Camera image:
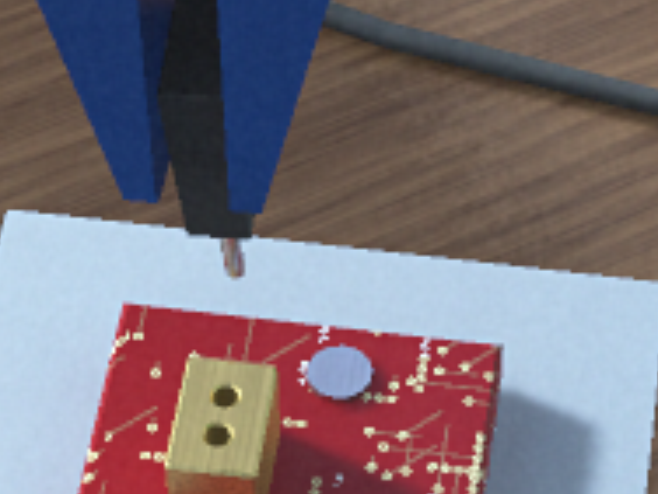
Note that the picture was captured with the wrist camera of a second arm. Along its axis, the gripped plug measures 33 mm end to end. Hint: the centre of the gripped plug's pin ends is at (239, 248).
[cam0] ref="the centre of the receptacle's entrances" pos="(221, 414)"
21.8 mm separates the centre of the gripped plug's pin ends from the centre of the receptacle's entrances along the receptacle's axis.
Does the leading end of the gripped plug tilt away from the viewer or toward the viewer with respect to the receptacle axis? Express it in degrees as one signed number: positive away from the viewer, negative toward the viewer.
+7
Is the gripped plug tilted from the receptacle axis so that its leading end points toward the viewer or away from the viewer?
away
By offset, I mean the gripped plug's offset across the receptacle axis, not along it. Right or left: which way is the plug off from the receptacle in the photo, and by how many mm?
Right, 2.8 mm
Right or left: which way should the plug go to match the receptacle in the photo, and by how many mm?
Left, 2.8 mm
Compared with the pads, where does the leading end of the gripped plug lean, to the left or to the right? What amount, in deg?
3 degrees right
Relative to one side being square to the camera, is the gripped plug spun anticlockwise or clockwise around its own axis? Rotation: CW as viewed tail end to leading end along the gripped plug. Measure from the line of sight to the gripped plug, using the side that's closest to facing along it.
clockwise
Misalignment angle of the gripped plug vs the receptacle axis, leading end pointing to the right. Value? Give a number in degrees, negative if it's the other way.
+4
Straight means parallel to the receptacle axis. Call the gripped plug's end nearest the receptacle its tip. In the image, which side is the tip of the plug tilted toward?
Right
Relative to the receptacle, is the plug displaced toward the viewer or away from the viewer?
Away from the viewer
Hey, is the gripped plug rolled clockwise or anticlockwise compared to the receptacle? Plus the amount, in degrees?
1 degree anticlockwise
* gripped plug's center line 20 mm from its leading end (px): (216, 130)
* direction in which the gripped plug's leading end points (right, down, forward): [0.03, 0.42, 0.90]
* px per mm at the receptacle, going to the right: 9.6
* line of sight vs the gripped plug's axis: 33 degrees
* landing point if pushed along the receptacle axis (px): (246, 383)
